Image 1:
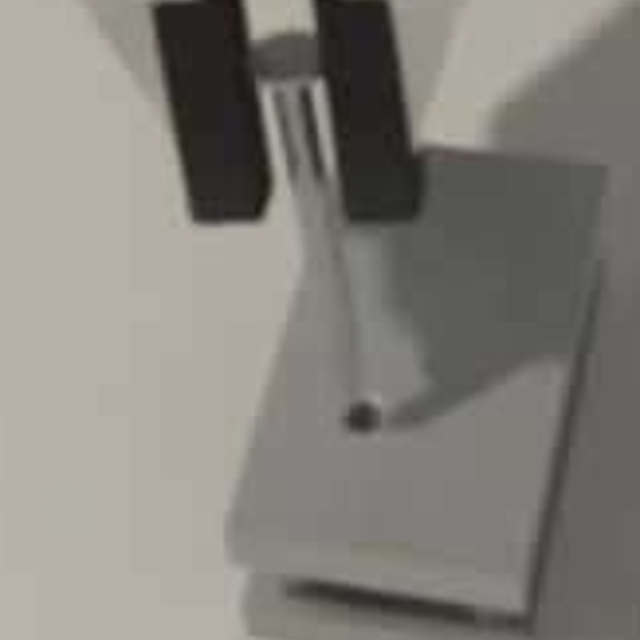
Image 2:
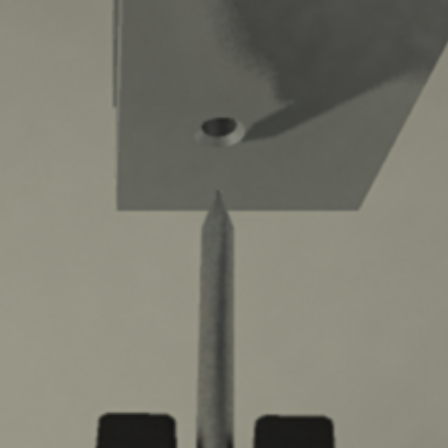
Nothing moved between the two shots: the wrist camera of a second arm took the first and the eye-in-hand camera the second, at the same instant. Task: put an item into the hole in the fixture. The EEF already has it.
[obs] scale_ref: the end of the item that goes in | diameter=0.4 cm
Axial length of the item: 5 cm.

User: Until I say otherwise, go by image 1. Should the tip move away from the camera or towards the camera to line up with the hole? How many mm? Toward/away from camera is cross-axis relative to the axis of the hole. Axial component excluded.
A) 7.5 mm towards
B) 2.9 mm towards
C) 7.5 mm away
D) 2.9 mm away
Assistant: D
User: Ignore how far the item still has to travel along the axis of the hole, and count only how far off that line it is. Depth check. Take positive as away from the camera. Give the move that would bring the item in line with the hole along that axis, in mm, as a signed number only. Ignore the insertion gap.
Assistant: +2.9
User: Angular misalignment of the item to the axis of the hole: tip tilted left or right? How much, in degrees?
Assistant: Right, 2°
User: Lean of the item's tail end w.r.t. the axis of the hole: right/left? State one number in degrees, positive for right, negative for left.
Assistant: -2
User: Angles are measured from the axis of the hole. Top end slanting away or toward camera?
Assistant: away
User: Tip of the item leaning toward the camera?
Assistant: Yes
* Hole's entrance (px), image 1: [363, 413]
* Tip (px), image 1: [351, 405]
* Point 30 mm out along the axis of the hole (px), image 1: [342, 255]
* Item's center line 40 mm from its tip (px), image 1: [300, 132]
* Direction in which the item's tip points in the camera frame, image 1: [0.13, 0.76, 0.64]
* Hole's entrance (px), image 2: [219, 133]
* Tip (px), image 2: [218, 192]
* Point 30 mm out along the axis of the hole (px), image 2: [237, 366]
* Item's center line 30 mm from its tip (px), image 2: [215, 410]
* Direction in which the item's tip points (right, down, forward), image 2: [0.03, -0.88, 0.48]
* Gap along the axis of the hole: 6.2 mm
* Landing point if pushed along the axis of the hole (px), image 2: [215, 148]
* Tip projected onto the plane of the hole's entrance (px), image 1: [355, 435]
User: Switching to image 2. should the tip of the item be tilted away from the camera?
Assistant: no
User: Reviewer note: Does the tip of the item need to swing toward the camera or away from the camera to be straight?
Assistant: The tip needs to swing 10° toward the camera.
